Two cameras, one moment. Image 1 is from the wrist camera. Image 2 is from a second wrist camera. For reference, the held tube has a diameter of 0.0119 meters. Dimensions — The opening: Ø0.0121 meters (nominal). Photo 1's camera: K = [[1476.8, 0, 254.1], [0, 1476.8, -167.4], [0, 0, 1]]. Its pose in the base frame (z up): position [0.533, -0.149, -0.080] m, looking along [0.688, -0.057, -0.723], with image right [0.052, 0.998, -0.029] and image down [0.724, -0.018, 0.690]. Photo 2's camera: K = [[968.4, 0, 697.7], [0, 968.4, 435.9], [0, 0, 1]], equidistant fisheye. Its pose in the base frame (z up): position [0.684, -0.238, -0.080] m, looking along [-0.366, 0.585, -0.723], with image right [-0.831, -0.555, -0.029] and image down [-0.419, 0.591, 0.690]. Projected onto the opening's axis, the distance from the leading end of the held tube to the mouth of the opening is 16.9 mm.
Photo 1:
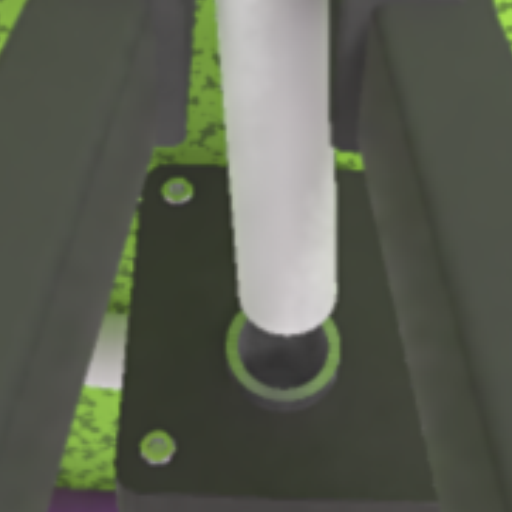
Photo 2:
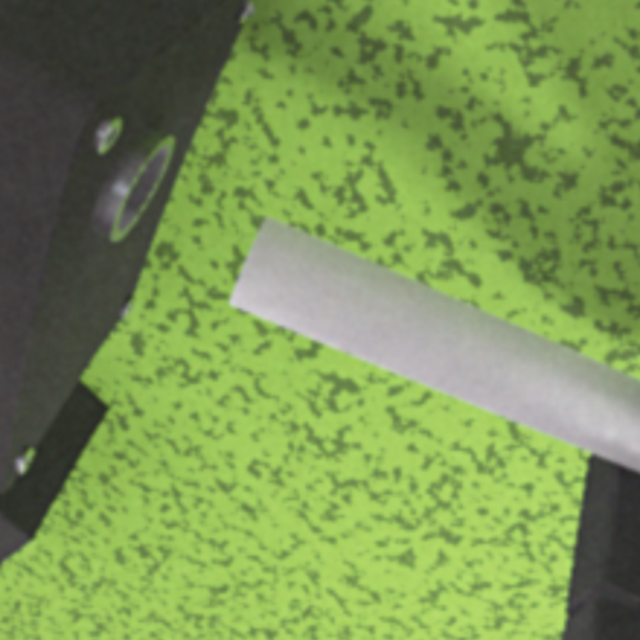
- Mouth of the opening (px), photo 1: (283, 345)
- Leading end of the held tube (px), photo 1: (287, 292)
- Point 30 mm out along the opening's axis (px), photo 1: (291, 222)
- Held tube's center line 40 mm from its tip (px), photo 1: (276, 68)
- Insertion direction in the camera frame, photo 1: [-0.02, 0.72, 0.69]
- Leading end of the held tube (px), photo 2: (248, 260)
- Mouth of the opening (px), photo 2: (143, 188)
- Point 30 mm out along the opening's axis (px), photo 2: (341, 302)
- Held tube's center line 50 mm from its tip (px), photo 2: (593, 406)
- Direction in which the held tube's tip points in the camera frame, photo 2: [-0.83, -0.35, -0.44]
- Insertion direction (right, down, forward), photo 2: [-0.79, -0.46, -0.41]
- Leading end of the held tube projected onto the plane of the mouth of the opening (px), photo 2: (137, 195)
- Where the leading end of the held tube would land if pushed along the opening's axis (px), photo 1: (283, 357)
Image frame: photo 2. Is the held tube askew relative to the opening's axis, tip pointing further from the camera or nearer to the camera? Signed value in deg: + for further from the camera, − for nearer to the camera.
-2
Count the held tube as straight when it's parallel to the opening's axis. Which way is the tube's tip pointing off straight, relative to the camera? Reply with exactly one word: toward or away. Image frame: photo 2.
toward
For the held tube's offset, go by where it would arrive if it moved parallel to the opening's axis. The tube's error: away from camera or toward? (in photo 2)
Toward the camera.
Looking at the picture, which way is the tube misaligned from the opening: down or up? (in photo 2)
Down
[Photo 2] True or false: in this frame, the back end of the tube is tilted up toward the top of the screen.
True
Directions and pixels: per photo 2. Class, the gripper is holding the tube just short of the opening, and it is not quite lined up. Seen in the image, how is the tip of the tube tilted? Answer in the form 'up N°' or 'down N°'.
down 6°
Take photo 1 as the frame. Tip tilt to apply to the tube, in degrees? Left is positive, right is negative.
+4°
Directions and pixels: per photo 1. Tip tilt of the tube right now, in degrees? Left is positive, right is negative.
-4°
